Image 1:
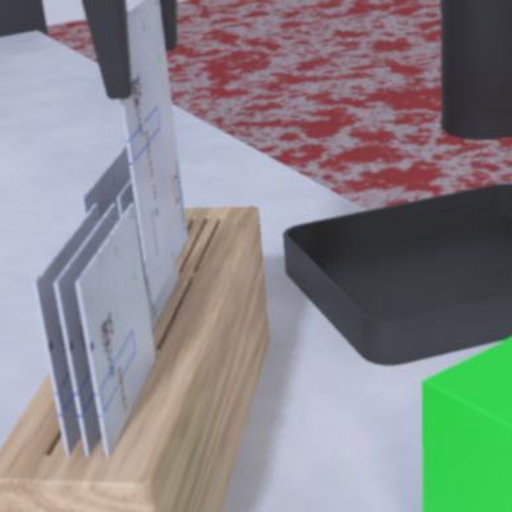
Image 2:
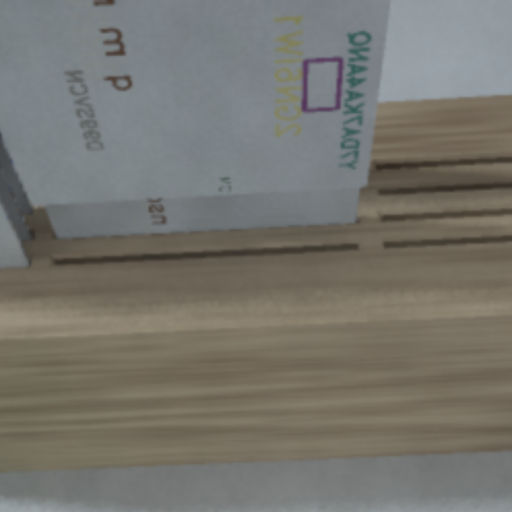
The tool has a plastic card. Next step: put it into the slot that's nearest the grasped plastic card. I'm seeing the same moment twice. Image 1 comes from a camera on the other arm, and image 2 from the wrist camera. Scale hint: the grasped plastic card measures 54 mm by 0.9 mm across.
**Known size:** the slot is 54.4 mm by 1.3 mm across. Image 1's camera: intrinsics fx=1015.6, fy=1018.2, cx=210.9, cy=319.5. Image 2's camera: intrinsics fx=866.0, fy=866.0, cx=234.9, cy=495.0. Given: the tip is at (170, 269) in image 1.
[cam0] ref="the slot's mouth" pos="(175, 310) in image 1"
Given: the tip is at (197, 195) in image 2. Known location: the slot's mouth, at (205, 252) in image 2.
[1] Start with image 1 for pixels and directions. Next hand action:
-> It's lined up and straight, so slide it straight in.
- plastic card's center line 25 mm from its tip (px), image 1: (161, 200)
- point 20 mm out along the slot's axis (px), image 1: (168, 257)
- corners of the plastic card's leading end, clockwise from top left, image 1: (184, 239), (187, 239), (153, 304), (151, 304)
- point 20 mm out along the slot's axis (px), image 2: (194, 175)
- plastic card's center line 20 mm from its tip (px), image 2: (184, 99)
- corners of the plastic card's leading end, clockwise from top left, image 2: (40, 201), (357, 183), (357, 188), (40, 206)
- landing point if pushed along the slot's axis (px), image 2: (205, 252)
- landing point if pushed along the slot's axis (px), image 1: (175, 310)
